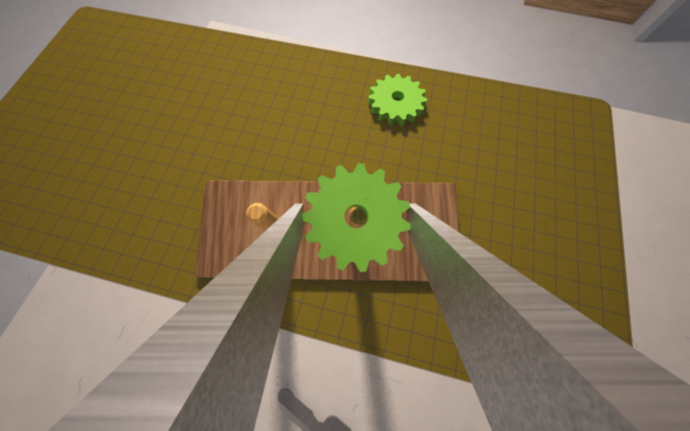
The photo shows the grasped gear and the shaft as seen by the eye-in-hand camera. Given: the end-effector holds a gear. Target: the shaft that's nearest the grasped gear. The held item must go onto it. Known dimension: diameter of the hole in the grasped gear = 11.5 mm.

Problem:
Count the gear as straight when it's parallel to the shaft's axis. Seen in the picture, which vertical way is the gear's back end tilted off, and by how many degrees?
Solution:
Down, 5°
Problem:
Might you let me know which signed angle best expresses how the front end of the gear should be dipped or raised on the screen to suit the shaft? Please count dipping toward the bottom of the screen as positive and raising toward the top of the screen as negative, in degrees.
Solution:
+5°
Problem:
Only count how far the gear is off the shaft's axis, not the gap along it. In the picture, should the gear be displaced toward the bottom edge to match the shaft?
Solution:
No
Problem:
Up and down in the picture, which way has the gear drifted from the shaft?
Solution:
Down
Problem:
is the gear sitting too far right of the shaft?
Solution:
no
